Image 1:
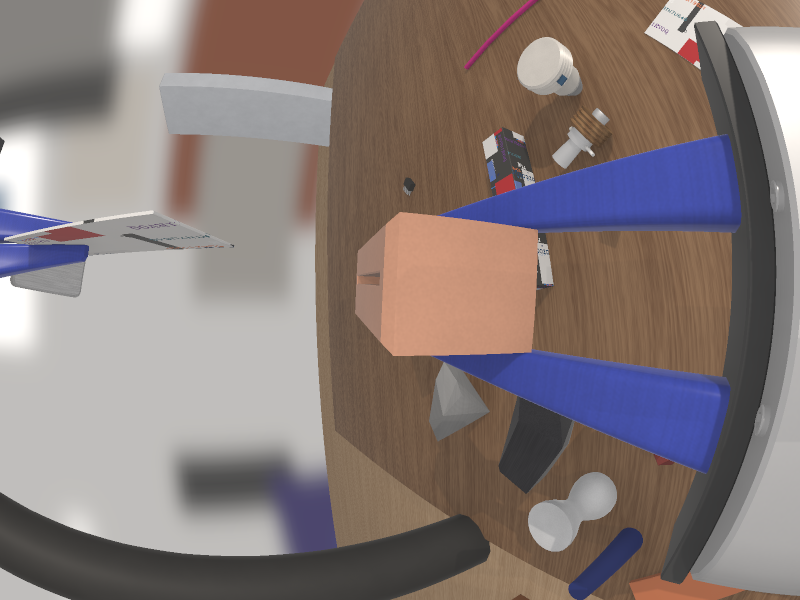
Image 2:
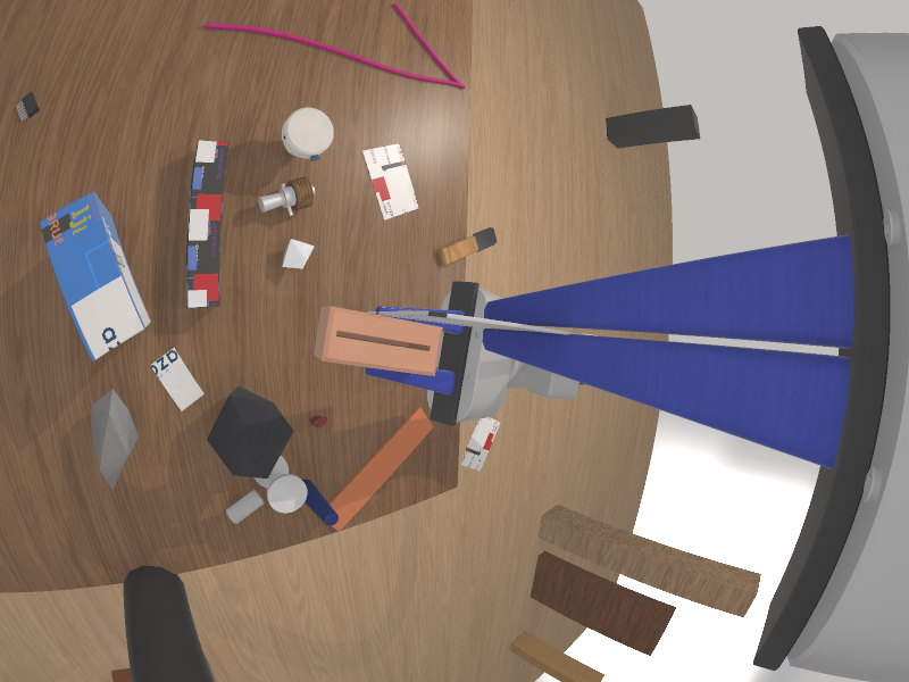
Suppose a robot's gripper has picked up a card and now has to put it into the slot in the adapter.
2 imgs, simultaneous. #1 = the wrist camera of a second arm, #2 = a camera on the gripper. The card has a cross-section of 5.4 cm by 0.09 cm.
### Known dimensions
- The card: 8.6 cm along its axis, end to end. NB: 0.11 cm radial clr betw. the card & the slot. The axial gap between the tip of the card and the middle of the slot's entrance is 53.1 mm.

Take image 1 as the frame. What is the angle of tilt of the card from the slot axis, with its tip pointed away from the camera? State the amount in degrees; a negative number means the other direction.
-7
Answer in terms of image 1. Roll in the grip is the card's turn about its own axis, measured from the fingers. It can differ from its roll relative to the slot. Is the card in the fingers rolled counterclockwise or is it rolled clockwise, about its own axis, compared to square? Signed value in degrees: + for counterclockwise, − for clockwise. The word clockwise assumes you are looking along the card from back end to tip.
-4
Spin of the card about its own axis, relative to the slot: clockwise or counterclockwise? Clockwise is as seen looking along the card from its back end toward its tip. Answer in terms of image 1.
Counterclockwise
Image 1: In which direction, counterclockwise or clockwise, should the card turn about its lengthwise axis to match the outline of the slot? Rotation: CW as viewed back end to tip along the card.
Clockwise
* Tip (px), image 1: (202, 232)
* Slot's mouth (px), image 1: (365, 279)
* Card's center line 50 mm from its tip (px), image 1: (98, 241)
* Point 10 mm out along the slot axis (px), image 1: (332, 278)
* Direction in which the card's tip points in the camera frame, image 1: [1.00, 0.01, 0.09]
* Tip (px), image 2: (429, 320)
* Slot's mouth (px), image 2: (385, 341)
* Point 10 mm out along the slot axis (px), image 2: (391, 342)
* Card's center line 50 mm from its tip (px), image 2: (478, 324)
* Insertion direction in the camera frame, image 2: [-0.48, -0.07, 0.87]
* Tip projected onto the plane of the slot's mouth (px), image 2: (389, 318)
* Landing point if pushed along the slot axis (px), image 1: (367, 237)
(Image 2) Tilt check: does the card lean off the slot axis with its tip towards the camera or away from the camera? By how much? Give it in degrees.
Away, 8 degrees
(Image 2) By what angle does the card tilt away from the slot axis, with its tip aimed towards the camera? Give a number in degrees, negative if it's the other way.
-8
